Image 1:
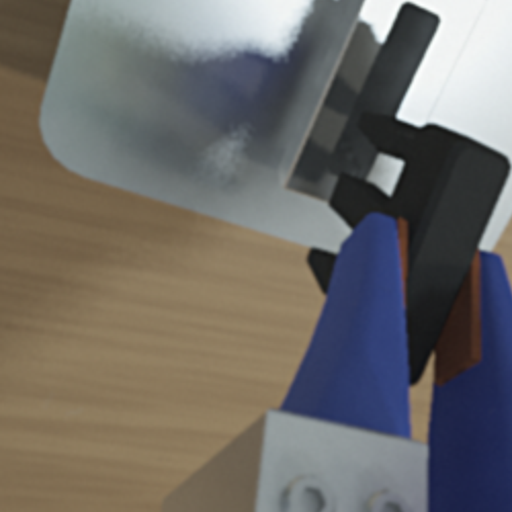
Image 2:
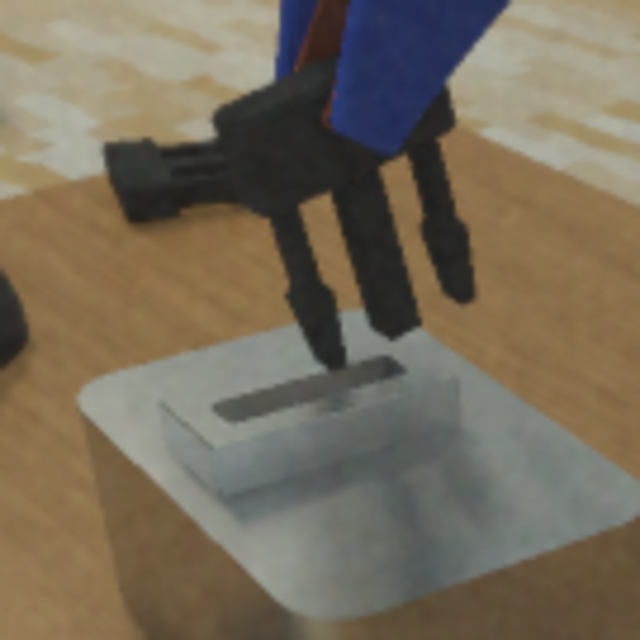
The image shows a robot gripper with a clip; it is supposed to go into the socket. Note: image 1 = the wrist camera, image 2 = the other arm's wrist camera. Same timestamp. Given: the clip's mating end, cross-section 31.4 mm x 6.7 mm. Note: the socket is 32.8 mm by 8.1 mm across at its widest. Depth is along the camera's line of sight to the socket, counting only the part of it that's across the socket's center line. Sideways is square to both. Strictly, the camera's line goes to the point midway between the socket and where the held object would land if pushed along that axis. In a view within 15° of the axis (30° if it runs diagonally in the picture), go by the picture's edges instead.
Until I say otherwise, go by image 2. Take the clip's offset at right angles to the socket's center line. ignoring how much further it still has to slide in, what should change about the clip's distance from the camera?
make it closer
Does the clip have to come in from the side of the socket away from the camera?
Yes
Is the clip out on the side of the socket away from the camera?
Yes
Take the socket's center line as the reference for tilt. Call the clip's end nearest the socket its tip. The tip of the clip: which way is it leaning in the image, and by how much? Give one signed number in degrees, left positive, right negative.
-11.2°
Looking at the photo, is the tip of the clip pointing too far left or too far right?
It's pointing too far right.
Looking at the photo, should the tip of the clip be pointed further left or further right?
It should be pointed further left.
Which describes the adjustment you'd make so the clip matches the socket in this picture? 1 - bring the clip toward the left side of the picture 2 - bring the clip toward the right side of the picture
1
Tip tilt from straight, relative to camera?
3.1° away from the camera.
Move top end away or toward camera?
away
